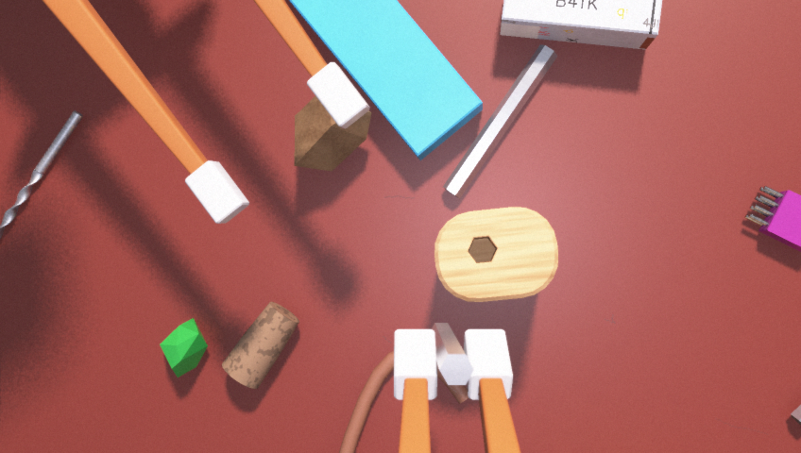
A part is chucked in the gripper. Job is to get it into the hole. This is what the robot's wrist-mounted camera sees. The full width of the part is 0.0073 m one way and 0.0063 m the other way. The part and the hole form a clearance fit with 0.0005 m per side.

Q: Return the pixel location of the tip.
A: x=441, y=333
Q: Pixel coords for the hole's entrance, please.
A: x=482, y=249
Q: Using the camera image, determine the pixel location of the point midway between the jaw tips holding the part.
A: x=449, y=341
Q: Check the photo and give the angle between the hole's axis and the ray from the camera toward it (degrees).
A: 0 degrees
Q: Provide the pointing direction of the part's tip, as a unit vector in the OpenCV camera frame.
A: [0.00, 0.02, 1.00]
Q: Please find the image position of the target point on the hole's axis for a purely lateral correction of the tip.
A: x=482, y=249
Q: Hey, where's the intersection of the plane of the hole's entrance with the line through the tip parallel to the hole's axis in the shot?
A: x=441, y=333
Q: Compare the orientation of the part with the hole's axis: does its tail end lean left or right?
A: right
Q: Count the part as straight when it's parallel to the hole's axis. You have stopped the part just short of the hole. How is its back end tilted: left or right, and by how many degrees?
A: Right, 6°
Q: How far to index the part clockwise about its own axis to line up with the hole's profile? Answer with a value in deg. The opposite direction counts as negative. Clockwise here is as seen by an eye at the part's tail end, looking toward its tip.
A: -6
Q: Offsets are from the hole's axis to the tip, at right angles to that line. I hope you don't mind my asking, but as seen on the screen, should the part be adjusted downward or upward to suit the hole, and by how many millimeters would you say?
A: Upward, 24.0 mm
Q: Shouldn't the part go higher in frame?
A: Yes
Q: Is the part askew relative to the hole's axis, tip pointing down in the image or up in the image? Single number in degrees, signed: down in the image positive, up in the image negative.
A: -1
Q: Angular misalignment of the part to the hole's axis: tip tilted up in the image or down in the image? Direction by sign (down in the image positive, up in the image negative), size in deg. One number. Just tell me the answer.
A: -1
